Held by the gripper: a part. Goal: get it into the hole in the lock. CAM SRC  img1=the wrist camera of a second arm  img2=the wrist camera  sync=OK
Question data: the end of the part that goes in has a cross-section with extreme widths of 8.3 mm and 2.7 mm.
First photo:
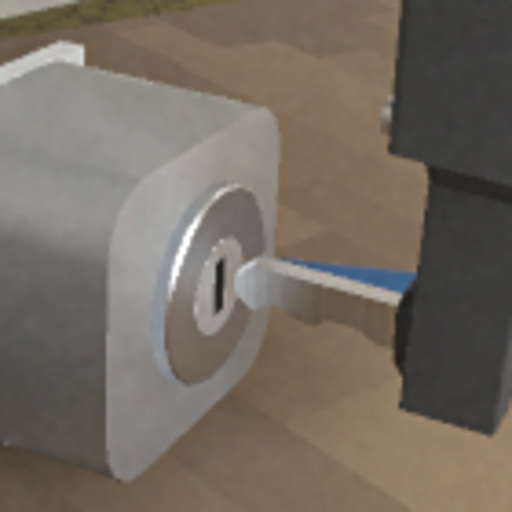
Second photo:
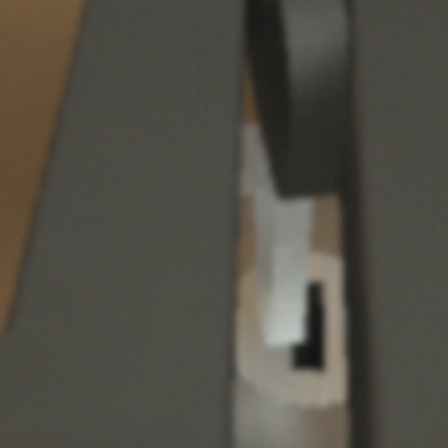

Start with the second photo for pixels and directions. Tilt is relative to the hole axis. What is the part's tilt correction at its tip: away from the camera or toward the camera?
The tip needs 2° away from the camera.
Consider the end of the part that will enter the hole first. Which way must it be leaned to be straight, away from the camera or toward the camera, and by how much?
Away from the camera, 2°
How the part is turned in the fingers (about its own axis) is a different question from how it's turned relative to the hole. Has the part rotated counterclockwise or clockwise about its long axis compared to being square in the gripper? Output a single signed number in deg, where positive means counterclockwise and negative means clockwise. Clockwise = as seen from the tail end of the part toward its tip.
+10
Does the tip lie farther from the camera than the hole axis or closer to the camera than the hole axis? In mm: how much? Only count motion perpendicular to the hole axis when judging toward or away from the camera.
Closer, 1 mm
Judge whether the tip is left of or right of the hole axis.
Left
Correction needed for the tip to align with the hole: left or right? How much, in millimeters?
Right, 3 mm
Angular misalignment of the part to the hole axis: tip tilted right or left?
Right
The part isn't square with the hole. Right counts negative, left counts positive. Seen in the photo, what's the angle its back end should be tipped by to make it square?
-3°
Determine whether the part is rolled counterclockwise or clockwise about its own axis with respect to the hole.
Counterclockwise
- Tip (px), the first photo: (237, 278)
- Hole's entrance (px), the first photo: (219, 286)
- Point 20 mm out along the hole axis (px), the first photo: (347, 321)
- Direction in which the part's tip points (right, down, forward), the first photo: [-0.94, -0.25, 0.21]
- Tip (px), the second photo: (275, 319)
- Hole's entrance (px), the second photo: (308, 324)
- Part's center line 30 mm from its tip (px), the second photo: (287, 75)
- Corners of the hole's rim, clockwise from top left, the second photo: (291, 279), (324, 281), (326, 372), (291, 370)
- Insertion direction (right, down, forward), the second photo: [-0.09, 0.71, 0.69]
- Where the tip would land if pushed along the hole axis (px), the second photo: (274, 328)
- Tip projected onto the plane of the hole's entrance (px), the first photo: (228, 276)
